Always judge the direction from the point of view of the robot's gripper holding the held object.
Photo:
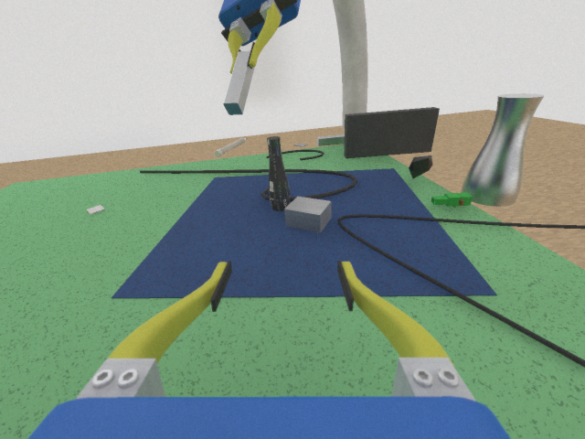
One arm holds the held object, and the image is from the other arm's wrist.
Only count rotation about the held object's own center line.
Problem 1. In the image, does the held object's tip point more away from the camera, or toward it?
toward
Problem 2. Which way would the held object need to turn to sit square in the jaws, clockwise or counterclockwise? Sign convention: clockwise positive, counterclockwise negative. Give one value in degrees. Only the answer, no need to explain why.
+21
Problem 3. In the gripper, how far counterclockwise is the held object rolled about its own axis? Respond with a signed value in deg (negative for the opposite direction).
+21
